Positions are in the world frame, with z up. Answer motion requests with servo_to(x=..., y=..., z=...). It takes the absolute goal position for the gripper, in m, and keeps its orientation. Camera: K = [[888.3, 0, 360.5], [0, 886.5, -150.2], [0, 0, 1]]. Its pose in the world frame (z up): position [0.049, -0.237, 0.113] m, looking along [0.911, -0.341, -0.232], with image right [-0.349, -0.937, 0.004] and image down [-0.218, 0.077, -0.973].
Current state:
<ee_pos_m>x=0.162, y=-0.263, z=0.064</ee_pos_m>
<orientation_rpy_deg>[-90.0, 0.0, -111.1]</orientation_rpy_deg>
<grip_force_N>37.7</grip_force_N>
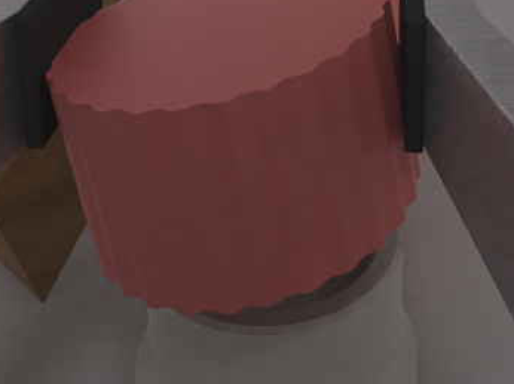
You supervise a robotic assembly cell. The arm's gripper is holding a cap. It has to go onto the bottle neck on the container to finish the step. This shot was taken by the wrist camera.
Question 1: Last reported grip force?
37.7 N

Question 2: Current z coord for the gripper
0.064
